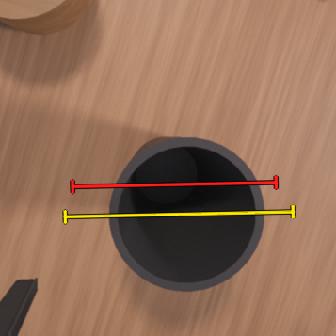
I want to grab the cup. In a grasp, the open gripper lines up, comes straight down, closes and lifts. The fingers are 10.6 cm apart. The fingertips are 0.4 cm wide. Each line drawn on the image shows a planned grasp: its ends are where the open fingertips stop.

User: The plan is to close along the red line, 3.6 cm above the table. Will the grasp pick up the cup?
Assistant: Yes
